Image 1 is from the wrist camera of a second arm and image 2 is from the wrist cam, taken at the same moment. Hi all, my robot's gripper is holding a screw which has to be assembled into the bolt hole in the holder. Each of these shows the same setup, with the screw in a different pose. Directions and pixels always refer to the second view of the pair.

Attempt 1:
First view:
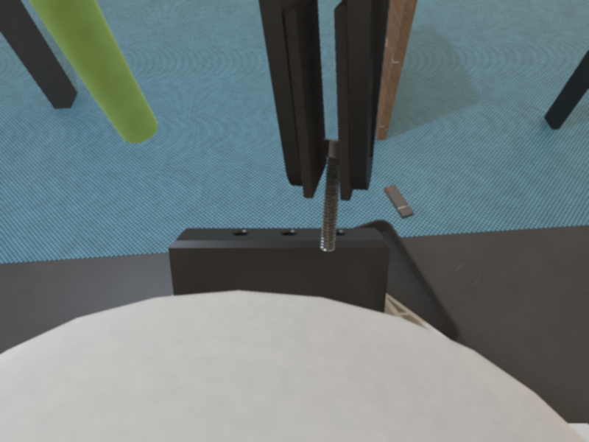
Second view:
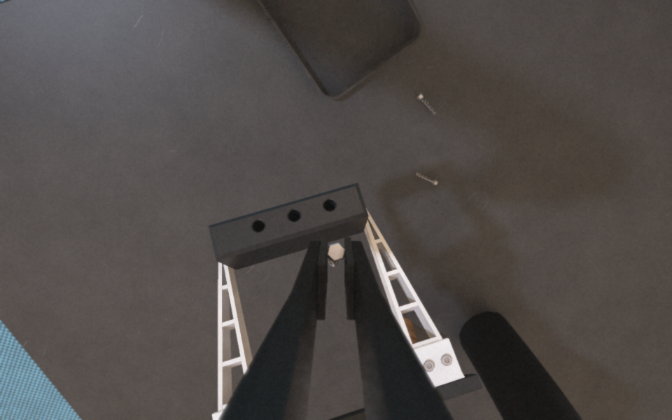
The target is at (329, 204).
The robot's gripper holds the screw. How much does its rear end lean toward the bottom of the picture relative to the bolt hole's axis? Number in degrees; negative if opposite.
0
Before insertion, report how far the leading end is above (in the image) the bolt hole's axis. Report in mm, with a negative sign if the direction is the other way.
-26.3
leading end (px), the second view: (333, 261)

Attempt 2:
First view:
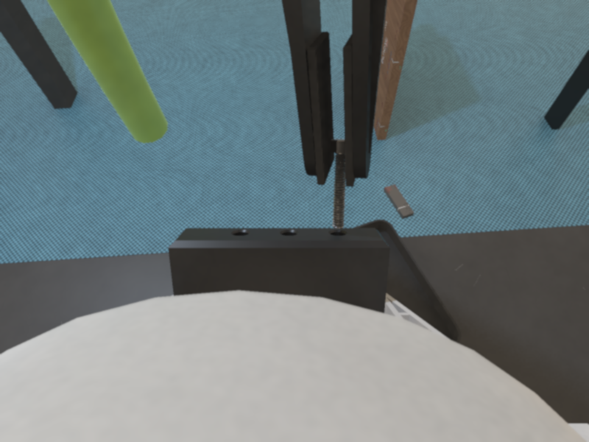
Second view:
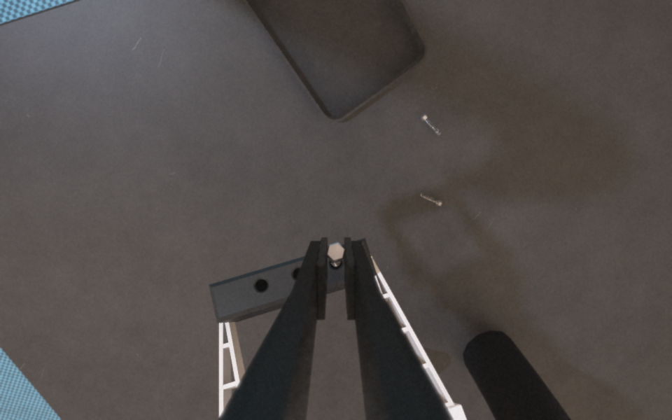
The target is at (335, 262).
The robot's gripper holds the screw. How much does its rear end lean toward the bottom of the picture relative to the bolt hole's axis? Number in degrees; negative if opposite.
0
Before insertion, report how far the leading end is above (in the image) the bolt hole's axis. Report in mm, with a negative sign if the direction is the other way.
0.0
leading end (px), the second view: (335, 261)

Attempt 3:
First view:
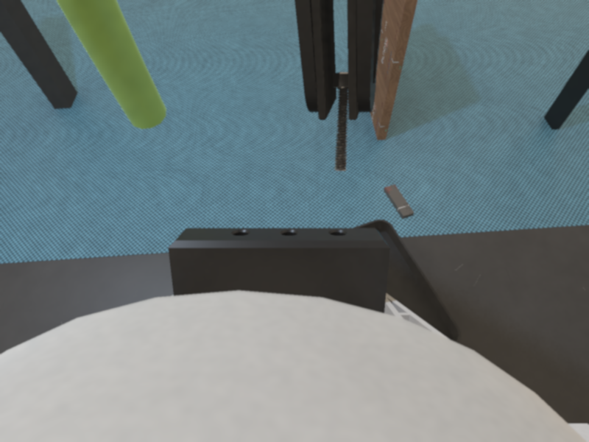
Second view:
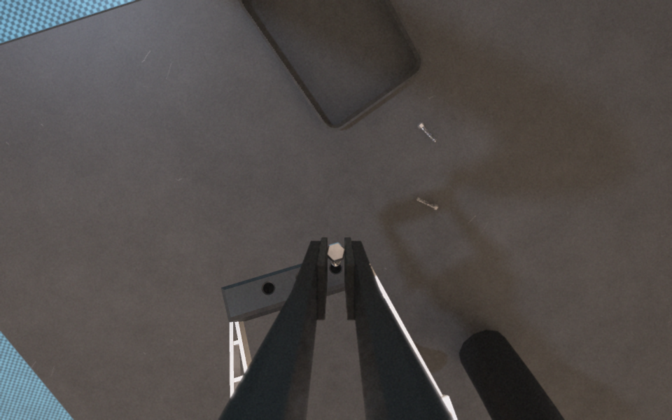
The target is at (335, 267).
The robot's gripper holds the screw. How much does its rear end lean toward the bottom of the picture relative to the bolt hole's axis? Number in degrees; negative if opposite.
0
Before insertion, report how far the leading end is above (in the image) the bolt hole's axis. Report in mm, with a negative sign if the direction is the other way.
0.0
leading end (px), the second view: (335, 261)

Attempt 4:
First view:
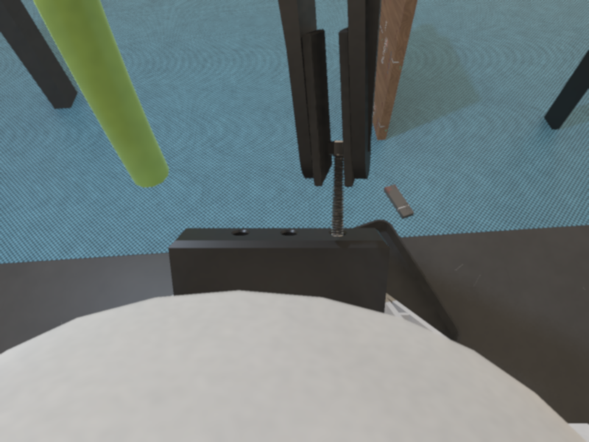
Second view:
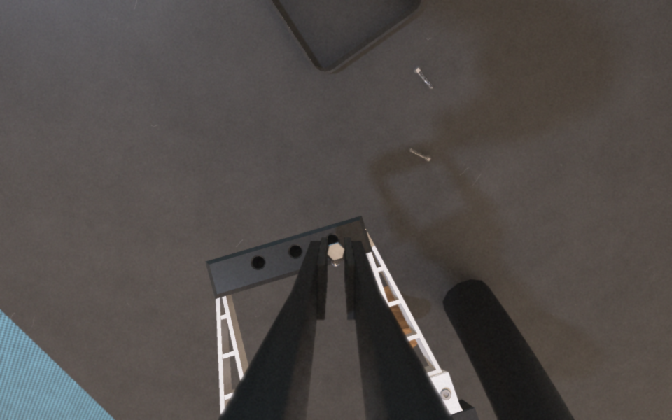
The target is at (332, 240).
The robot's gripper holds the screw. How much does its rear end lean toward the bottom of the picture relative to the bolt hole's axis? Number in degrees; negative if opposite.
-8
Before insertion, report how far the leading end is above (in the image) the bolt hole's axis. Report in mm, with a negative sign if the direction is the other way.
-9.2
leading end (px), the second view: (335, 261)

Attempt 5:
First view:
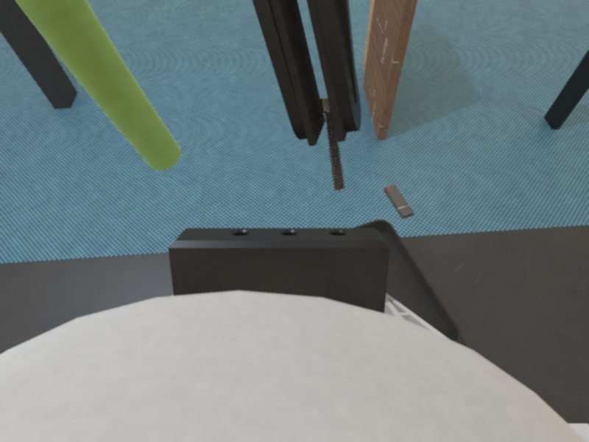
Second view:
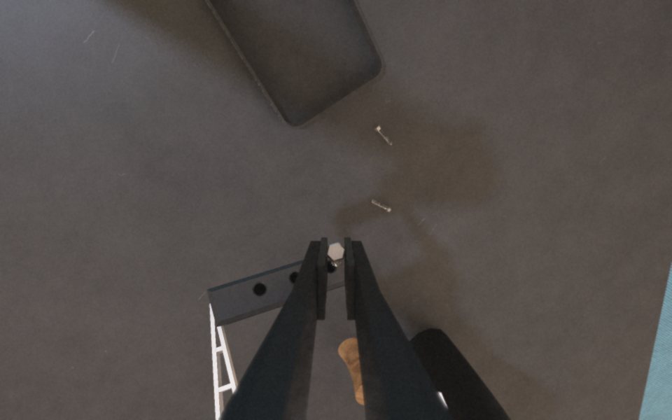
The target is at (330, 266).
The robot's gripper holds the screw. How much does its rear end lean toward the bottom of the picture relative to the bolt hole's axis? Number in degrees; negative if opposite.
1
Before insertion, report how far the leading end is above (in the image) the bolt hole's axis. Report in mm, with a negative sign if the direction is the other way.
0.1
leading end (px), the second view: (335, 261)

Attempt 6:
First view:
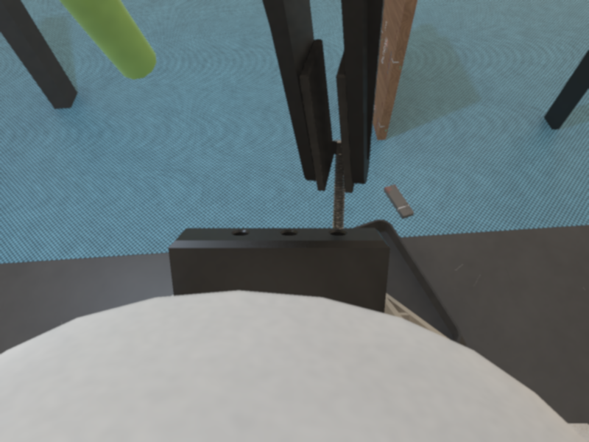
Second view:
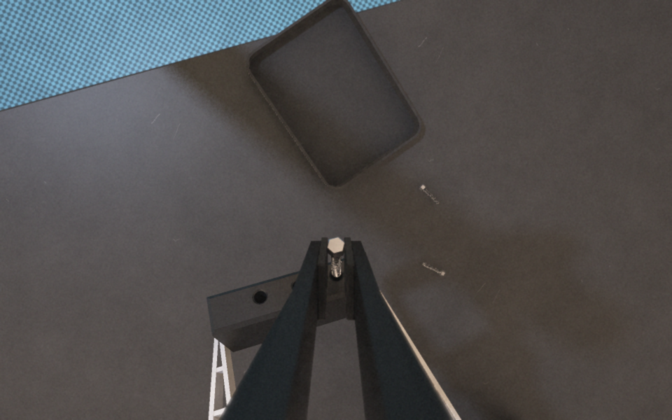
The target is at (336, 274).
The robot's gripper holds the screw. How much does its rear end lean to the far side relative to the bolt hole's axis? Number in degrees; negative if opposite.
0
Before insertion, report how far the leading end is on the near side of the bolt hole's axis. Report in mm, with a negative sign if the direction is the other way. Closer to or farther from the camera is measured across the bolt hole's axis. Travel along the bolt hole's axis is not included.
-0.1
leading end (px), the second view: (336, 272)
